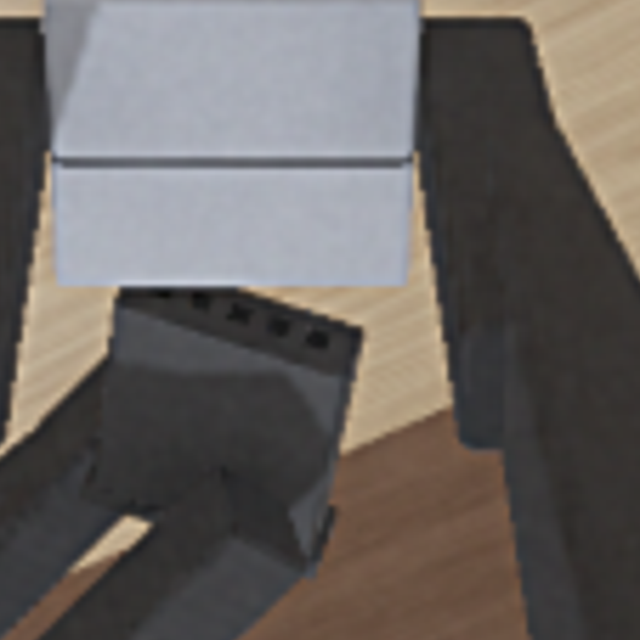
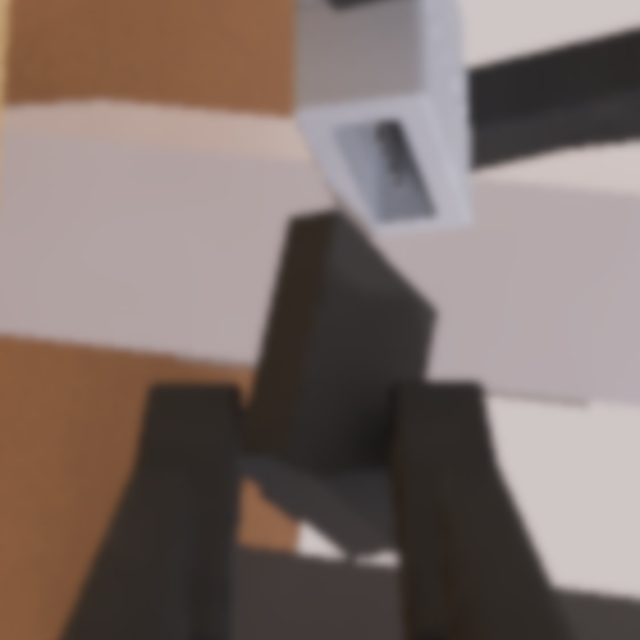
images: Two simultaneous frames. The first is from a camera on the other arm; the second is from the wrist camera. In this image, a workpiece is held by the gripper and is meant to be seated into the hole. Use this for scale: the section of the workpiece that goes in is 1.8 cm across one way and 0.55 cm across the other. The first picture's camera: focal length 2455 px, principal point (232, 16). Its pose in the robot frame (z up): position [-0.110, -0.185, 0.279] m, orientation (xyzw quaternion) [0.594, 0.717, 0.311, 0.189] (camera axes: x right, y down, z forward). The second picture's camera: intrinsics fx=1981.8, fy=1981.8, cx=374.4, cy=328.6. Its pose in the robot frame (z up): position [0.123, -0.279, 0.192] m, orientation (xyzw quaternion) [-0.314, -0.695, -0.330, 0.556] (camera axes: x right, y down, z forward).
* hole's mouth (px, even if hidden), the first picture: (232, 240)
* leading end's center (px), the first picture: (240, 313)
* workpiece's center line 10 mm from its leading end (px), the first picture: (225, 401)
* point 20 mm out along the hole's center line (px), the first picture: (232, 454)
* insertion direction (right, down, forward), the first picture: [0.00, -0.85, -0.52]
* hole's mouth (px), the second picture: (386, 174)
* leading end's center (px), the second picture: (365, 263)
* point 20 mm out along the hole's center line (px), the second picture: (391, 381)
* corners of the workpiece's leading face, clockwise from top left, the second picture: (285, 213), (340, 204), (441, 310), (389, 317)
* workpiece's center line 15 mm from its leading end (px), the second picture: (336, 415)
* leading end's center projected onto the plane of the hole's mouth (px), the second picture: (364, 179)
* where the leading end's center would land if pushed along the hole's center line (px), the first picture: (240, 222)
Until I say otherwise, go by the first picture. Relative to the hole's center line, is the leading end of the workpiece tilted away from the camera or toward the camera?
toward
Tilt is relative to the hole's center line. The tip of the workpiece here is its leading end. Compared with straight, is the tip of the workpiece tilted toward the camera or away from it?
The tip is tilted 9° toward the camera.
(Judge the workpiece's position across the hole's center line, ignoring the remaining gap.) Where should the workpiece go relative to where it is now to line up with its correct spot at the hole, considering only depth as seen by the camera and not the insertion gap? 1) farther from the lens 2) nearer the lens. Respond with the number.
2
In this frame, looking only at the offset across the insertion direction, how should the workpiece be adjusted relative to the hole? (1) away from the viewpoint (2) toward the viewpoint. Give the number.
2
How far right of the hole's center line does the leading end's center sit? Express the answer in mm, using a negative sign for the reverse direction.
0.6
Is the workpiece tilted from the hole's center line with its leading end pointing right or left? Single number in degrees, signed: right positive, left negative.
6
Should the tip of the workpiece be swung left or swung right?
It should be swung left.
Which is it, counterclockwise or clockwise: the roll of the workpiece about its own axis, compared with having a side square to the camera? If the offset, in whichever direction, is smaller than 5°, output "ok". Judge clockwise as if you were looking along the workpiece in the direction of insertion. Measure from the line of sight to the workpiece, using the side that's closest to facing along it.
counterclockwise
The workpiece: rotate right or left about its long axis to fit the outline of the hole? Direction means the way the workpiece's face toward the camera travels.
right
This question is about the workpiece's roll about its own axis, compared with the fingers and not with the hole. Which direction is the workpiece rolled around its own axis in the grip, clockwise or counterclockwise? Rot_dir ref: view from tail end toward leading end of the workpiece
counterclockwise
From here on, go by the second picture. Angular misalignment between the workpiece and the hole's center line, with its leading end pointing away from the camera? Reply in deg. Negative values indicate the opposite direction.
4
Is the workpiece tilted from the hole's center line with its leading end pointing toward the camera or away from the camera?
away
